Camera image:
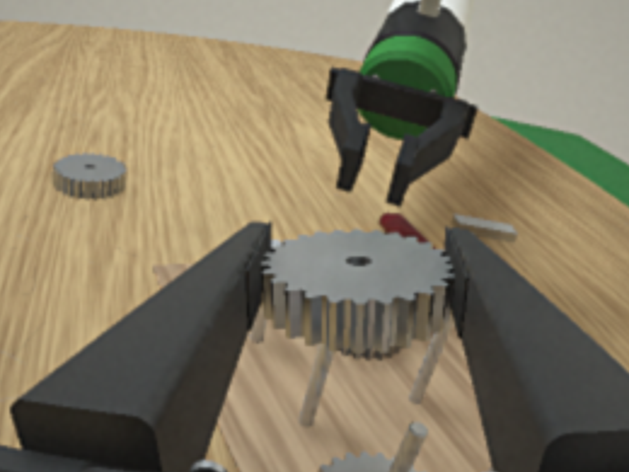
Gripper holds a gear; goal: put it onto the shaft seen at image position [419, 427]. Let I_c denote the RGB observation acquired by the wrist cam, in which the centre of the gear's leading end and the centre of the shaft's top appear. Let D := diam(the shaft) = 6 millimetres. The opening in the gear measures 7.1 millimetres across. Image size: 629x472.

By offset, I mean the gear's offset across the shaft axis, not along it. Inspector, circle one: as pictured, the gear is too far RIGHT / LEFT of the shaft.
Left
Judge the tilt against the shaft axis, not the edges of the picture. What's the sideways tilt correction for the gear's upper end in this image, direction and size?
Right, 13°
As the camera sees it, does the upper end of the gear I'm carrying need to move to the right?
Yes
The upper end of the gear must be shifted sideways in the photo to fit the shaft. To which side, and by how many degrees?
Right, 13°
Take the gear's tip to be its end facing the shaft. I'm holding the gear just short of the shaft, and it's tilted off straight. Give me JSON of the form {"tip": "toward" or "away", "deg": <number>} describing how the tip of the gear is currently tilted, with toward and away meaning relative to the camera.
{"tip": "toward", "deg": 3}
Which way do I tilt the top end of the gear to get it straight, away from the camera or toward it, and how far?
Toward the camera, 3 degrees
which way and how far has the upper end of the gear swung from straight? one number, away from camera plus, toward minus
+3°
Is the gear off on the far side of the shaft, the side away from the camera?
Yes
